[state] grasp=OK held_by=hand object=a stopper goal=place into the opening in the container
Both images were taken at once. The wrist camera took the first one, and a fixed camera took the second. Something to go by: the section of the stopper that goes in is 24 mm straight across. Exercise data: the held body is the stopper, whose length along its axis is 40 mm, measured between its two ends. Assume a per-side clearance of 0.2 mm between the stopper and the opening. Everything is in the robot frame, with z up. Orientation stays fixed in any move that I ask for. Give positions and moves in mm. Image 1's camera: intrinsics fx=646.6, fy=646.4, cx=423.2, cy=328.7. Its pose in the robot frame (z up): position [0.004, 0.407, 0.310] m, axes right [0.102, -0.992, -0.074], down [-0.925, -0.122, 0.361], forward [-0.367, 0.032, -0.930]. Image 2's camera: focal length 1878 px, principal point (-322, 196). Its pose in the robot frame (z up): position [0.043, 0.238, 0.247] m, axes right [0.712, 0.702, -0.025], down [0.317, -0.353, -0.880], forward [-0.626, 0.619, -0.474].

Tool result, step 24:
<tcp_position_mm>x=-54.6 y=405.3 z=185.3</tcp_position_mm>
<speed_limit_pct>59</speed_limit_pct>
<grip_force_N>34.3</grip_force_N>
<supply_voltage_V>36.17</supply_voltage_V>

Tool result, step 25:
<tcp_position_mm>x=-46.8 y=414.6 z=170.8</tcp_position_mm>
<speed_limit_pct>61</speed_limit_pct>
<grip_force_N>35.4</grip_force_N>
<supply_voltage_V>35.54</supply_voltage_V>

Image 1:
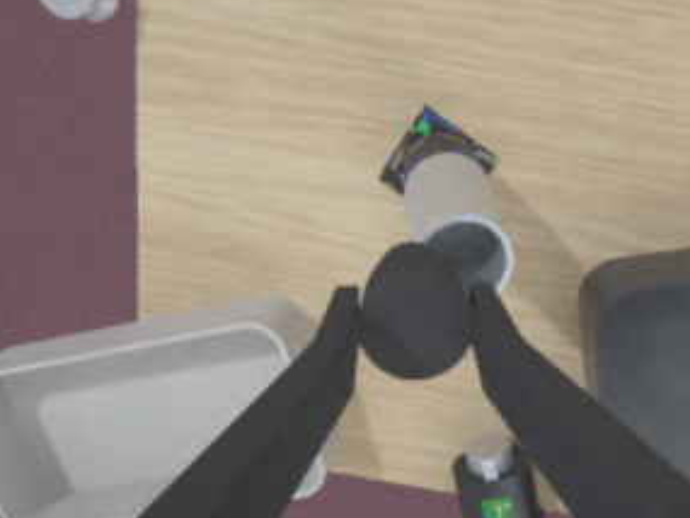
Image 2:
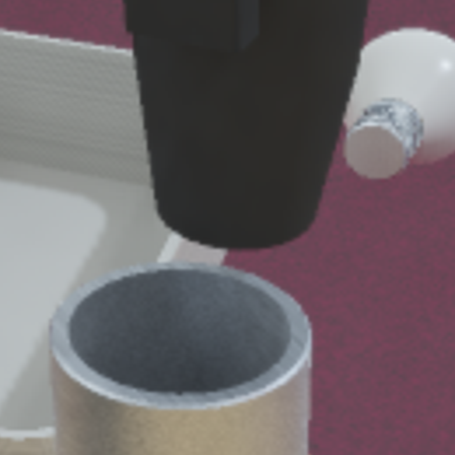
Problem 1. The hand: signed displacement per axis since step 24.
x=7.8 y=9.3 z=-14.5
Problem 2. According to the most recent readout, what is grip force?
35.4 N
